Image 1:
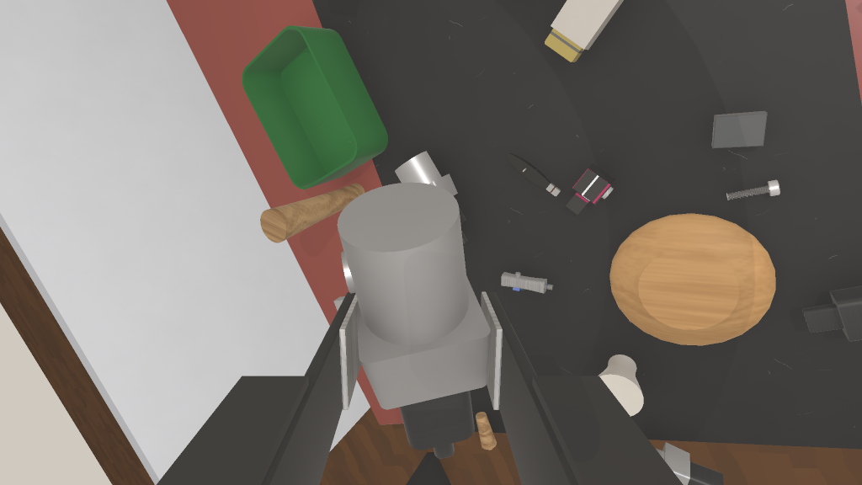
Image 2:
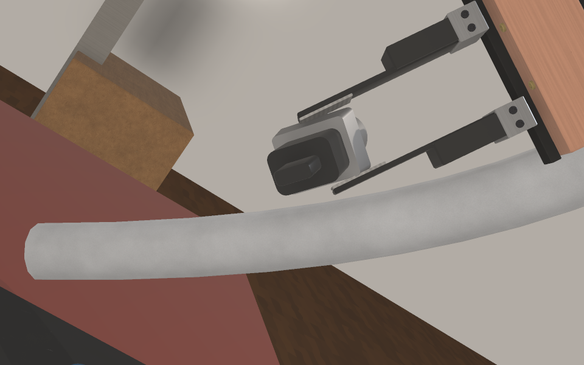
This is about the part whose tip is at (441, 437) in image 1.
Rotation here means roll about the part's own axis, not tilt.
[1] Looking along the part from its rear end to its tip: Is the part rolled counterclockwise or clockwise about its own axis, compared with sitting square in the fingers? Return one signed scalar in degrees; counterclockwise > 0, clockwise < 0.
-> 9.5
